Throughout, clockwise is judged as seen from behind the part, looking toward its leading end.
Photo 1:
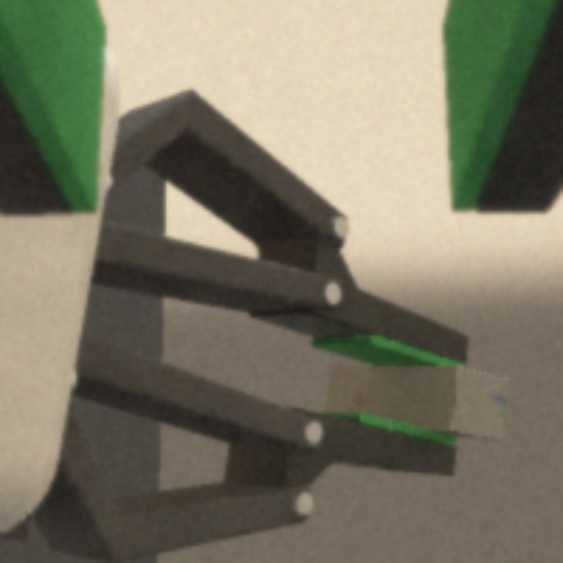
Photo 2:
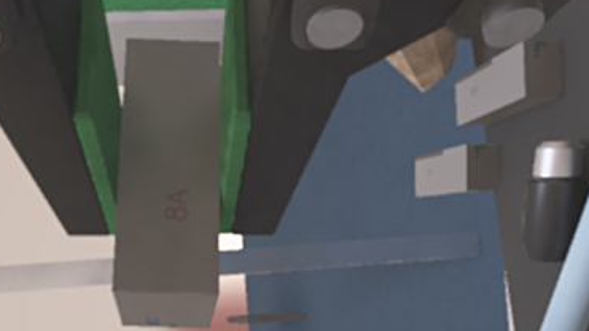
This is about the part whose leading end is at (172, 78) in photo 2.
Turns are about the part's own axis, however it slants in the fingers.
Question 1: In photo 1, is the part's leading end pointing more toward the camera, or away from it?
Toward
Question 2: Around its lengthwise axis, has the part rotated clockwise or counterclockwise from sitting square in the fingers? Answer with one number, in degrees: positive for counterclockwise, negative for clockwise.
-2
